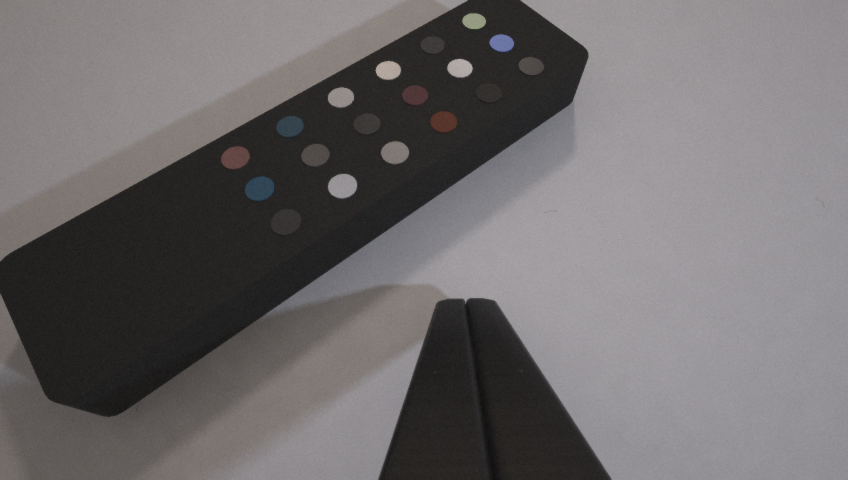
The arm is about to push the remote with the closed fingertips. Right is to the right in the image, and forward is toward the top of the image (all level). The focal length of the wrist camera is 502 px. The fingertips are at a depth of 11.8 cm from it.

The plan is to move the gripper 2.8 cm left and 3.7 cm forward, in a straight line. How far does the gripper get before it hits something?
About 2.8 cm

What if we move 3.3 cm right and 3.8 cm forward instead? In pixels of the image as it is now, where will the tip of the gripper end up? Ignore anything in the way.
(582, 172)

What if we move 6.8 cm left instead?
(174, 307)

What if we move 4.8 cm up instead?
(488, 196)
